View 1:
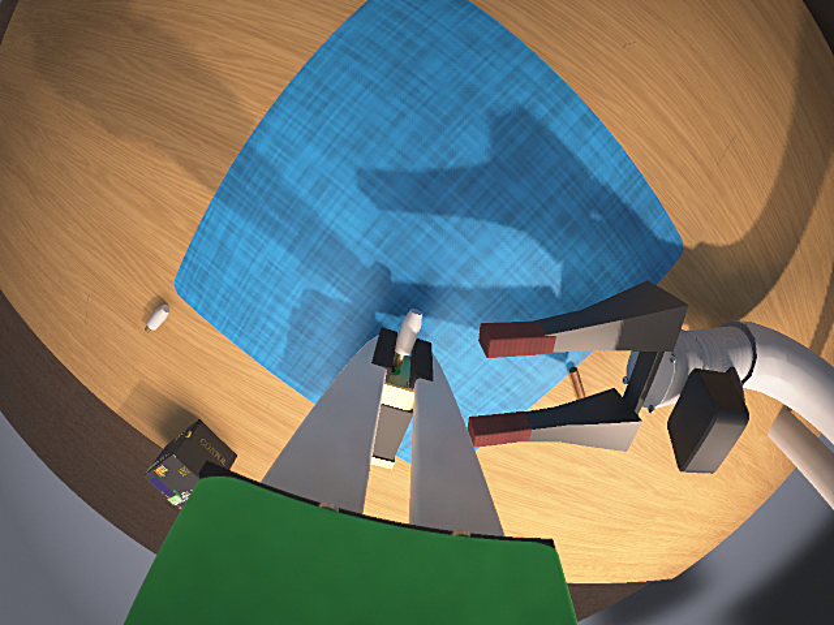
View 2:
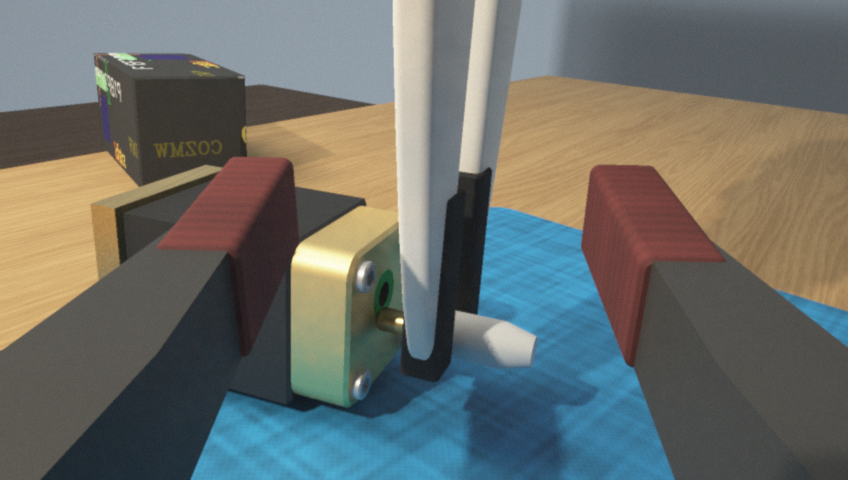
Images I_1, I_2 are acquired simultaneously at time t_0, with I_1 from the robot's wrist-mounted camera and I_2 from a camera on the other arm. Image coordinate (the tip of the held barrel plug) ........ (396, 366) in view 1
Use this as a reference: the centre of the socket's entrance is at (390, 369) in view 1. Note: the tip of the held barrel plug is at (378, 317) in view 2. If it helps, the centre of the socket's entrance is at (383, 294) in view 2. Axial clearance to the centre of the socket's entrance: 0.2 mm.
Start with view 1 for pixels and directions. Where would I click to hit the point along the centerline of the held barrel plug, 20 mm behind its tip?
(406, 337)

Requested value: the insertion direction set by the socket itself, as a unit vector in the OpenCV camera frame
[-0.33, 0.87, 0.36]

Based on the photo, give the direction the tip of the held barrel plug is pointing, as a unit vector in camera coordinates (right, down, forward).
[-0.33, 0.87, 0.37]

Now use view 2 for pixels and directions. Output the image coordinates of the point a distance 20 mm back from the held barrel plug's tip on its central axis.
(462, 336)

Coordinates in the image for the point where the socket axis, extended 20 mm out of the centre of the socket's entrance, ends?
(467, 312)

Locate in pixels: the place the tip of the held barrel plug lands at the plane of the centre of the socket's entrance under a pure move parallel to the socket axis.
(378, 317)

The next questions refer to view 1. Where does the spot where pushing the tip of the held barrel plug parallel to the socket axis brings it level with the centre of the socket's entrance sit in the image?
(396, 366)

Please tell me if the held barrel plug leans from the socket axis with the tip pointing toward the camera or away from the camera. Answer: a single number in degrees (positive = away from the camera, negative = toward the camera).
0

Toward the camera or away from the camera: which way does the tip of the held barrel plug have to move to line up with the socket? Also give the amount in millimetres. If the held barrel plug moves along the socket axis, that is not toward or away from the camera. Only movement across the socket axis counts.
toward, 5 mm

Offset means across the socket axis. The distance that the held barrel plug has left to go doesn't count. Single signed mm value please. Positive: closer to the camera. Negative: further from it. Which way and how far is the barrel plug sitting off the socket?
-5
